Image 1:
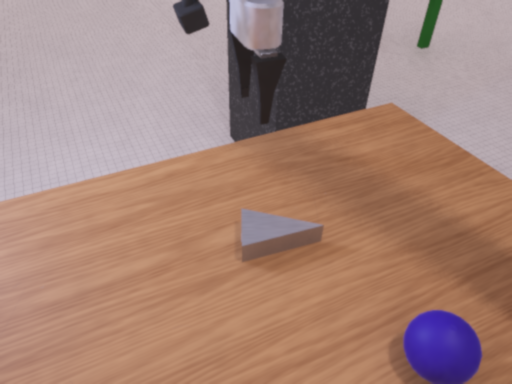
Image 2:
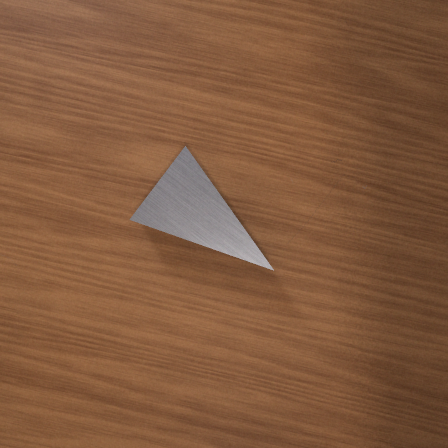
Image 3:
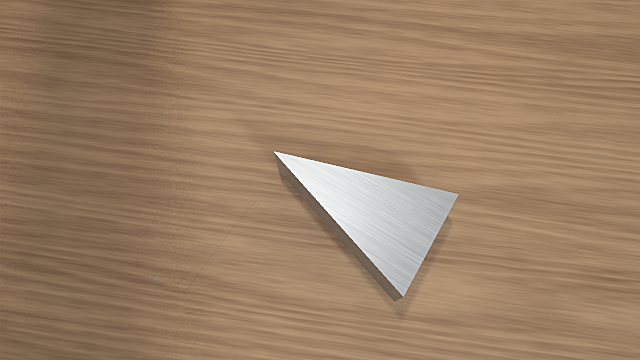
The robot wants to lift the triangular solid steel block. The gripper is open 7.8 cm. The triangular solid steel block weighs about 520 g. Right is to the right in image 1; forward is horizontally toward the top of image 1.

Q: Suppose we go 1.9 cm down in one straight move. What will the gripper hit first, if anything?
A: Nothing
